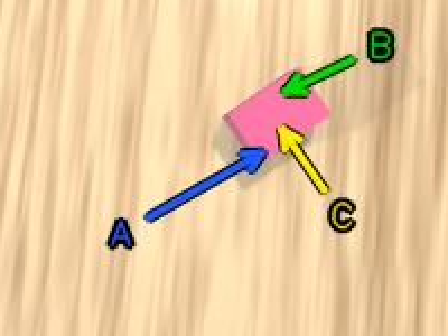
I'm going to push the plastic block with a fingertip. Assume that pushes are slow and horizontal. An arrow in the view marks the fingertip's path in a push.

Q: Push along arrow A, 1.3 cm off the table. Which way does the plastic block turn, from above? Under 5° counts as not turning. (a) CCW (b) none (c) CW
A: a
